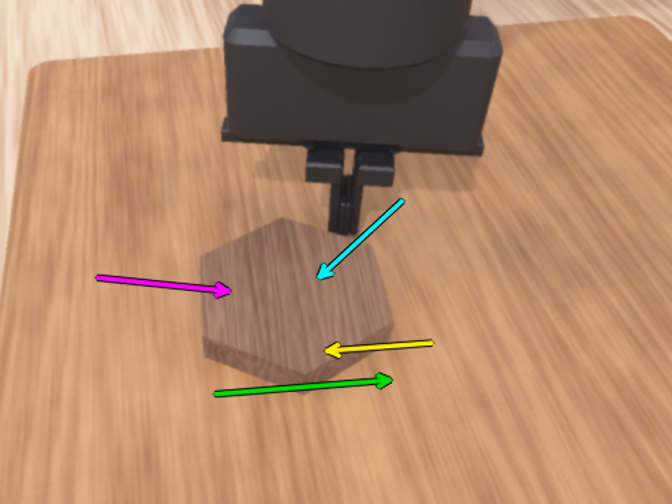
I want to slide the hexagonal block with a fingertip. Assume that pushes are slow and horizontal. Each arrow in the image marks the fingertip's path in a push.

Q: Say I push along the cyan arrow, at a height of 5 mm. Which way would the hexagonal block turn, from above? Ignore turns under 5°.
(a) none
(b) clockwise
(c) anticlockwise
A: a
